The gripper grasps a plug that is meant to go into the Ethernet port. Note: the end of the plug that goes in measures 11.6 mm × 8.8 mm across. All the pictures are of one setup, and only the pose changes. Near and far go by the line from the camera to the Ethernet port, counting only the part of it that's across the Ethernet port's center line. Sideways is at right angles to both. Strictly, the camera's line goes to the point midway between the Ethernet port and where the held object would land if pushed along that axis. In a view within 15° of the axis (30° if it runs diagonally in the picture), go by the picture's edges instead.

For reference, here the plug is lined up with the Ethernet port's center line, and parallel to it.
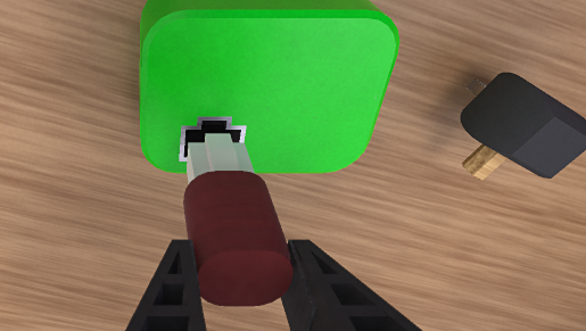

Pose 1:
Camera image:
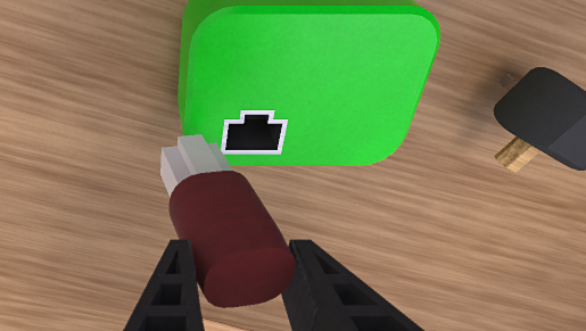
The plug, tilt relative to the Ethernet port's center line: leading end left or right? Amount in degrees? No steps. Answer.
10° left
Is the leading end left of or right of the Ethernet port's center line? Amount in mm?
14.7 mm left
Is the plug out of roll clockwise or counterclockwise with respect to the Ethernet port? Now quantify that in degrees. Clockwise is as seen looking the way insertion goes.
0°
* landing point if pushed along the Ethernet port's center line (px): (184, 136)

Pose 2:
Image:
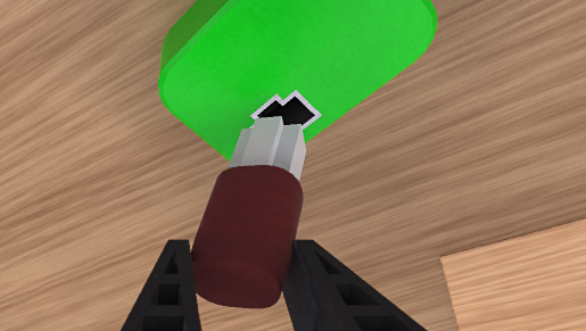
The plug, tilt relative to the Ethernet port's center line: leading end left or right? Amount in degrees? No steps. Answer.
17° right
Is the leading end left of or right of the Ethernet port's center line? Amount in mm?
2.5 mm left
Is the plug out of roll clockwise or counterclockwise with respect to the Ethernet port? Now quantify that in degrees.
29° clockwise
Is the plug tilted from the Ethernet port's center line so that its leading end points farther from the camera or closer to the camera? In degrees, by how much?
2° closer
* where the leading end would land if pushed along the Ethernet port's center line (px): (267, 107)

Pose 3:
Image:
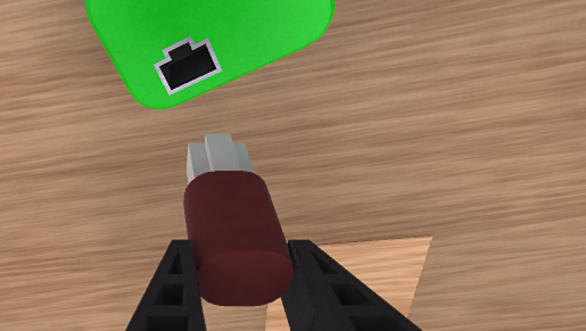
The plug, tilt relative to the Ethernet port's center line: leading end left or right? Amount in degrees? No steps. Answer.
1° left
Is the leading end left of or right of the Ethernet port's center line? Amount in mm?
2.4 mm right
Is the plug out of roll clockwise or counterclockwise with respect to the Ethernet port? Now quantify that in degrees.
28° clockwise
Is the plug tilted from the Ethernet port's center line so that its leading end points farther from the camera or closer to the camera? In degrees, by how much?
0°
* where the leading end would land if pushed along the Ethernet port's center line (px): (204, 101)

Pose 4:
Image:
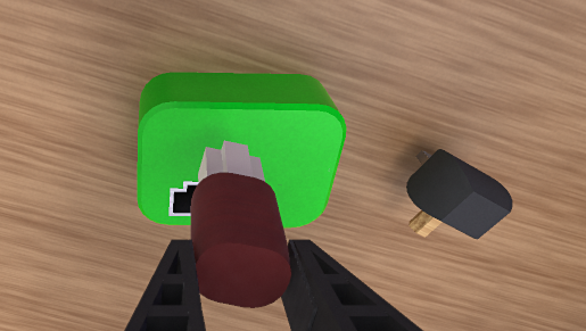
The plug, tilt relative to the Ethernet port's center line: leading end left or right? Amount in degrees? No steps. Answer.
3° right
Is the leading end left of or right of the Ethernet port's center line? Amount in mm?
8.9 mm right
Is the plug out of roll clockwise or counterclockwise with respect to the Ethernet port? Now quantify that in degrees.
9° clockwise
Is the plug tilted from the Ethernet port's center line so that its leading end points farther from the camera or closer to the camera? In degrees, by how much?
3° farther
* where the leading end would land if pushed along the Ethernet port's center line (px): (220, 127)

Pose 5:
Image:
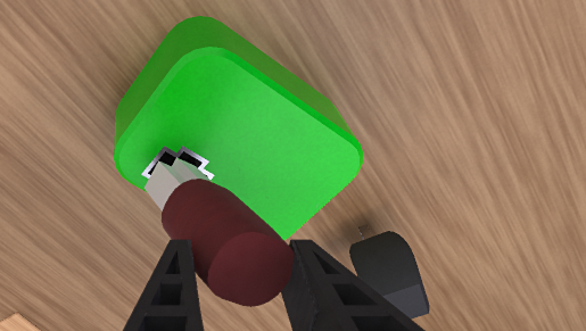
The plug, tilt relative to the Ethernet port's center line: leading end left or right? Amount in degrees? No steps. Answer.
17° left
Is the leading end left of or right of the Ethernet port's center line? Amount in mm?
1.3 mm left
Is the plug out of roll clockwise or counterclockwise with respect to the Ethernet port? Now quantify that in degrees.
3° counterclockwise
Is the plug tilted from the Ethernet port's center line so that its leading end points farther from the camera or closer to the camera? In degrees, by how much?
9° farther
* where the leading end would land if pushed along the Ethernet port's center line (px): (171, 171)

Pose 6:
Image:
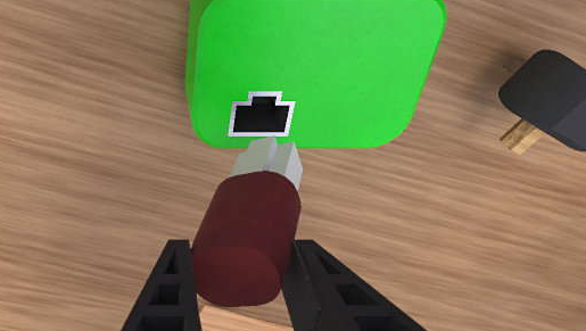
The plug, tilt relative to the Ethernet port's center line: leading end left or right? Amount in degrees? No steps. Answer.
19° right
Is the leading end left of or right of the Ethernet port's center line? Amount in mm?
1.3 mm left
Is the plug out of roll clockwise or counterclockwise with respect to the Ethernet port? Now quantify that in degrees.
26° counterclockwise
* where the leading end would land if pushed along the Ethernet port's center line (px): (257, 127)

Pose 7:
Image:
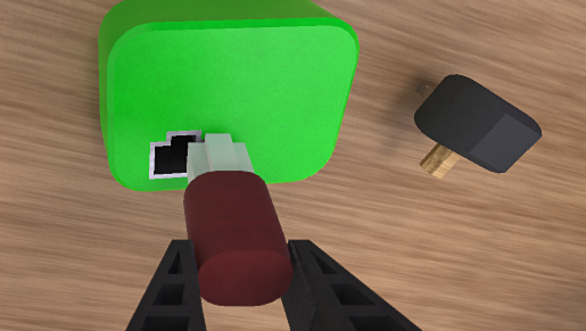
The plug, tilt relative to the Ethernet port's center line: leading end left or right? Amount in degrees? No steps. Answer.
8° right
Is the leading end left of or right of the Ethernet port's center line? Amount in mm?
6.5 mm right
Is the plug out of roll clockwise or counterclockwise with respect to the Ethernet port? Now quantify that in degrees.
1° counterclockwise
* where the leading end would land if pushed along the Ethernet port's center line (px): (213, 153)
